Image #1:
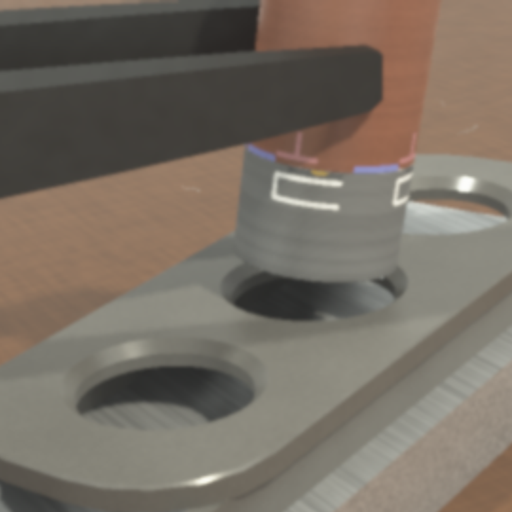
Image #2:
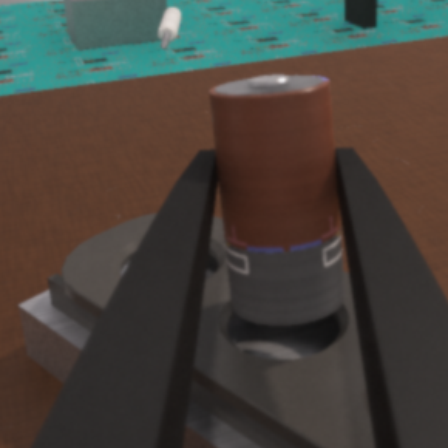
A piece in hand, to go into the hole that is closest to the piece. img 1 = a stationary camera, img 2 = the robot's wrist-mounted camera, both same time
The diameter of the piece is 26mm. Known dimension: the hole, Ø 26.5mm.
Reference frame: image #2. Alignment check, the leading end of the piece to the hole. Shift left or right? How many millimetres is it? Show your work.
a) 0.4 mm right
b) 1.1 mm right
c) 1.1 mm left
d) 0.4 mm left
Leading end at (288,299), hole at (283,317)
Gap along the axis ≈ 4.7 mm
Pushed straight in, it lands at (288,317)
Its miss has a component of 4.9 px right
Scale that way ≈ 4.33 px/mm
Offset = 4.9 / 4.33 = 1.1 mm
So: c
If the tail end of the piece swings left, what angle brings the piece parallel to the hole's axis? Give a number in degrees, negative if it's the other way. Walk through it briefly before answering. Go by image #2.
Leading end at (288,299)
50 mm back along its center line: (269,84)
If it were straight, that would be at (283,91)
The difference has a component of 14.0 px left
At about 4.77 px/mm, that's 14.0 / 4.77 = 2.9 mm
Its tail end leans asin(2.9 / 50) = 3° that way, so its leading end points right
So: -3
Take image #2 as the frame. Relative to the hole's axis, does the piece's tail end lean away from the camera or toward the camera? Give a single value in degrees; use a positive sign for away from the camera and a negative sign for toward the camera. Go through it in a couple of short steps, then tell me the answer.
If it were straight, the piece would be seen about 56° from end-on
It's seen about 65° from end-on
Its tail end leans 65 - 56 = 9° away from the camera, so its leading end points toward the camera
So: 9
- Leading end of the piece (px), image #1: (314,258)
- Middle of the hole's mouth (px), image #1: (313,283)
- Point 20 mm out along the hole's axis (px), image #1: (312,161)
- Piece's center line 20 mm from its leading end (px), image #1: (332,130)
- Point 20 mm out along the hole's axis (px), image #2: (281,241)
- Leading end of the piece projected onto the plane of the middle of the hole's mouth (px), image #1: (314,285)
